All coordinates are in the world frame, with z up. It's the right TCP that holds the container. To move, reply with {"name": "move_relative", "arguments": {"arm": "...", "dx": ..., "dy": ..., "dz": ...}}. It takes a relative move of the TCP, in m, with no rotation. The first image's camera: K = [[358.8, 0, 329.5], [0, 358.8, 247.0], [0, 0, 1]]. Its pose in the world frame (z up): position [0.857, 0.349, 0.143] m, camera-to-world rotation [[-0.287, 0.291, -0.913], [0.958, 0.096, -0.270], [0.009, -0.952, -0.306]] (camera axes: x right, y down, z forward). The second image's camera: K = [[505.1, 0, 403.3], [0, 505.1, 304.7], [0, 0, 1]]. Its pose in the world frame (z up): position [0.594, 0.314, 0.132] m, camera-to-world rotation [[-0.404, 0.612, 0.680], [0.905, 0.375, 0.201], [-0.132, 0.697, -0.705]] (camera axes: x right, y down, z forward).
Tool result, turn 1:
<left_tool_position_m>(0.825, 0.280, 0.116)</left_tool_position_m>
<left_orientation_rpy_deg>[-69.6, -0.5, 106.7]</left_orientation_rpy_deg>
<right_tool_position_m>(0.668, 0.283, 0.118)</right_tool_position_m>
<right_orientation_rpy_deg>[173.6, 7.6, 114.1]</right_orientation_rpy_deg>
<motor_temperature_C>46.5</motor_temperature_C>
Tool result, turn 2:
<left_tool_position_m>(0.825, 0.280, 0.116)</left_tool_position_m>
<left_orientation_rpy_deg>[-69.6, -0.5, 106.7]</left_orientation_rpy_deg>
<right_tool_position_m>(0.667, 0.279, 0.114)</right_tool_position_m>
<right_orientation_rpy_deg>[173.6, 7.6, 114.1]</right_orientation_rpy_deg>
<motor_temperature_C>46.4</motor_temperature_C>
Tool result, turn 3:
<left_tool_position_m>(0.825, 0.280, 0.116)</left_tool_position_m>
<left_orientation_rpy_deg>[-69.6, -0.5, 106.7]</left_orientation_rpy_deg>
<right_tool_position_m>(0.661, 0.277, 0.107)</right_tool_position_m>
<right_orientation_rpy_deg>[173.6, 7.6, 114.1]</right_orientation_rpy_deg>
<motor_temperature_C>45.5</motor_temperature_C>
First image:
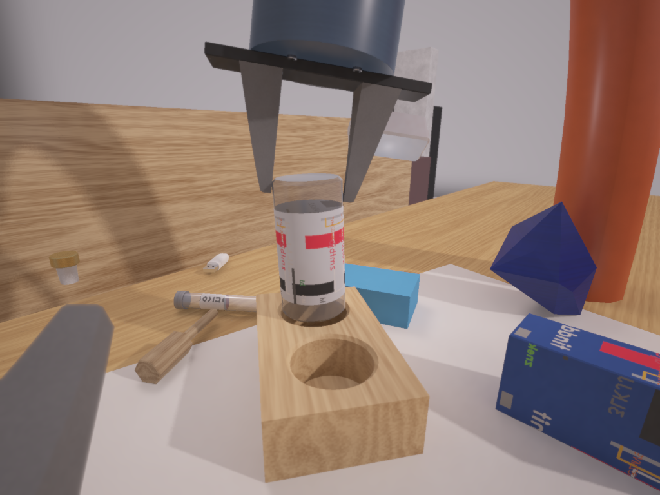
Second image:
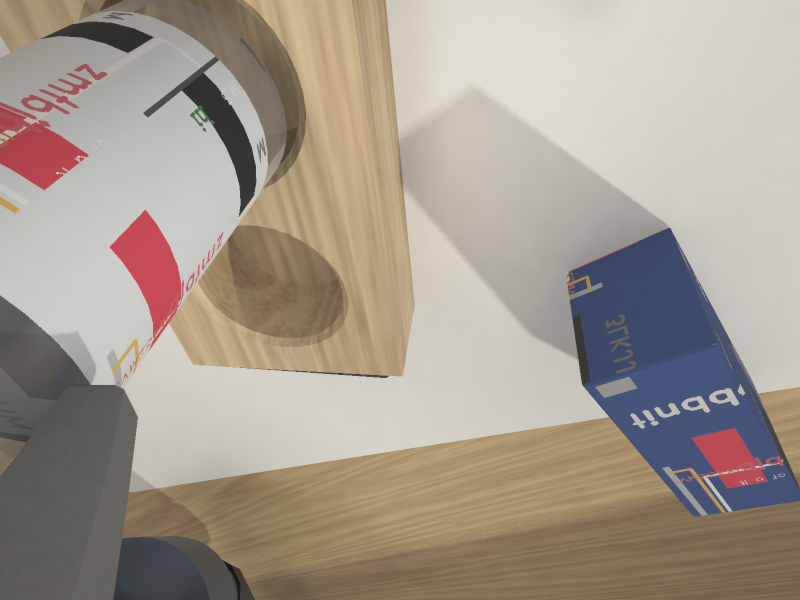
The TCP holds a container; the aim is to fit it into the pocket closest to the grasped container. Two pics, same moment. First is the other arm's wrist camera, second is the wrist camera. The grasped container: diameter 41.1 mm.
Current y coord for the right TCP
0.277
